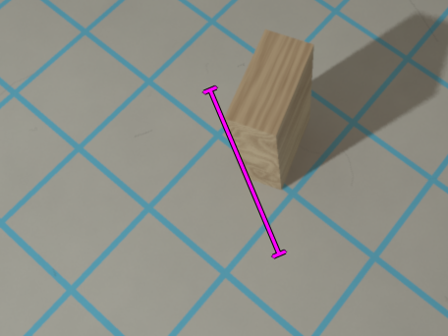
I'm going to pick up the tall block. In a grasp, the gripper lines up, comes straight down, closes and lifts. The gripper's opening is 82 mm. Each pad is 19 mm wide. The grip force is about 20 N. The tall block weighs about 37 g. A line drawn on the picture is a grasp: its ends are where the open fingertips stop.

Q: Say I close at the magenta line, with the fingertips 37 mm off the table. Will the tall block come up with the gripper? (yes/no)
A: no
